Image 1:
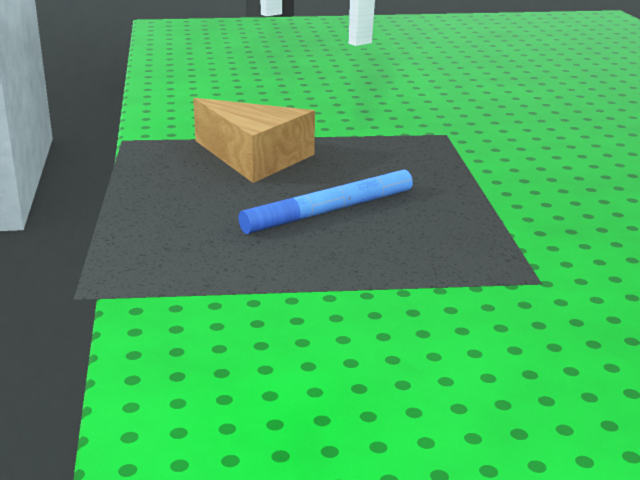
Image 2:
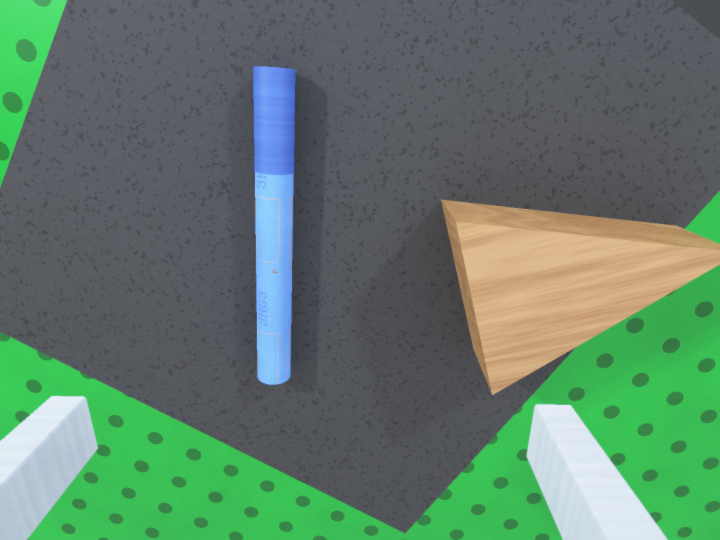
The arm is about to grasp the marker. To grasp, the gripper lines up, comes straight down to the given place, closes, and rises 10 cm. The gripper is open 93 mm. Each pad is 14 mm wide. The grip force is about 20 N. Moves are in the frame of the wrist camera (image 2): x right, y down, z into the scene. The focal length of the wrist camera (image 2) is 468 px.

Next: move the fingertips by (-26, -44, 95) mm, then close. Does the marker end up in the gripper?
No

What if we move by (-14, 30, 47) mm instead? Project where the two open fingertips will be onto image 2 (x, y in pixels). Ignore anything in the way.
(132, 471) and (430, 477)

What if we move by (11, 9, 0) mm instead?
(143, 467) and (582, 476)

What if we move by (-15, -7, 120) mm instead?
(206, 324) and (404, 326)

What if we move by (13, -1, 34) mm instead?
(203, 381) and (531, 386)

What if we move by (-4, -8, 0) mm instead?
(73, 386) and (511, 393)

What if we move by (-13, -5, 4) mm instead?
(42, 394) and (464, 401)

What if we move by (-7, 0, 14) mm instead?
(94, 405) and (478, 411)
